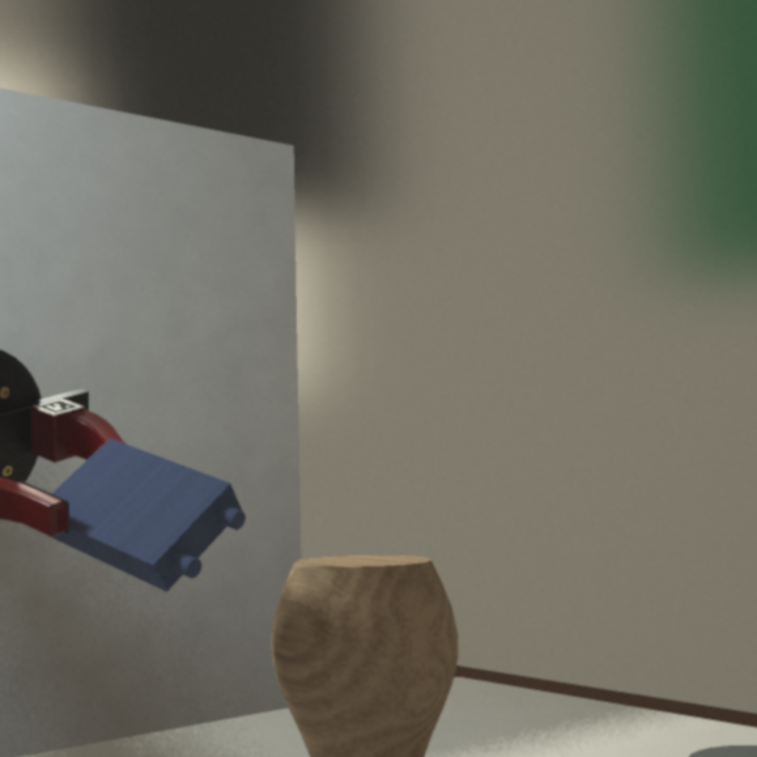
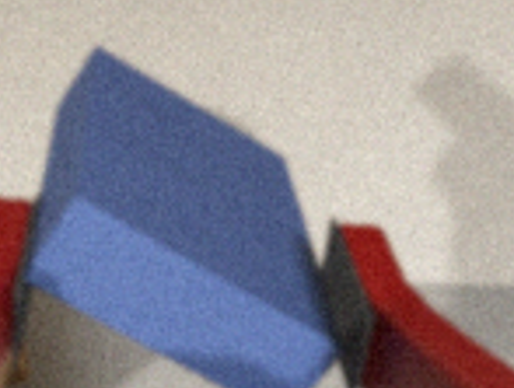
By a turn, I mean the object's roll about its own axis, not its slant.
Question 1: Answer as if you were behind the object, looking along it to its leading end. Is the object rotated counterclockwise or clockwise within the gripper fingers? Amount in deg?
Clockwise, 27.7°

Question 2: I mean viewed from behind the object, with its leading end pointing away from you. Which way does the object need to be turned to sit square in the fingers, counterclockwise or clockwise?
Counterclockwise

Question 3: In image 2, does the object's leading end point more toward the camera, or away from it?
Away

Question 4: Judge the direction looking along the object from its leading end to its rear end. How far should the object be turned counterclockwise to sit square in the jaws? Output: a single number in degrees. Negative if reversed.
-27.7
